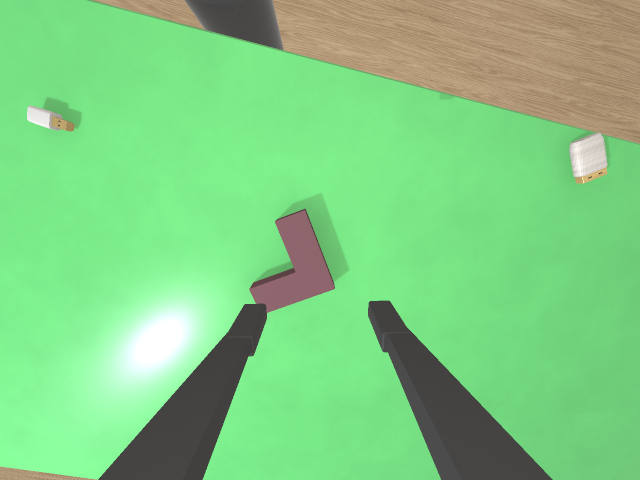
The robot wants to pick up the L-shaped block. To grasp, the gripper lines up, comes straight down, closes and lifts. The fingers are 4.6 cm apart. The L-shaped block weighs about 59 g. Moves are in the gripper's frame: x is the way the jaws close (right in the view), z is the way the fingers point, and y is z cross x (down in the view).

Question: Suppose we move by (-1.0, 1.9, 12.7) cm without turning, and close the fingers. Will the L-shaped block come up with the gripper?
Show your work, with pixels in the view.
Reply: Open fingertips: (283, 263) and (329, 262)
Their height above the table: 0.9 cm
Way in: clear.
The fingers overlap it by 0.8 cm from their tips.
Width at the pads: 3.2 cm
Once gripped, the pads press on it about 20° from head-on.
Weight: about 59 g
Center of mass: (296, 267), 1.6 cm horizontally from the middle of where it's gripped
The pads can hold that.
Answer: Yes.

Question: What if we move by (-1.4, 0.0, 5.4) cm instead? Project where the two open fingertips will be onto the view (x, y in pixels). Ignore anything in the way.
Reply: (261, 271) and (330, 269)

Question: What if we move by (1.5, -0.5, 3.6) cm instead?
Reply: (304, 271) and (380, 269)

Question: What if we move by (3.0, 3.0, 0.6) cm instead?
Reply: (332, 357) and (422, 355)

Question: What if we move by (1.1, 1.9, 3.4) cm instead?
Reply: (297, 311) and (372, 309)
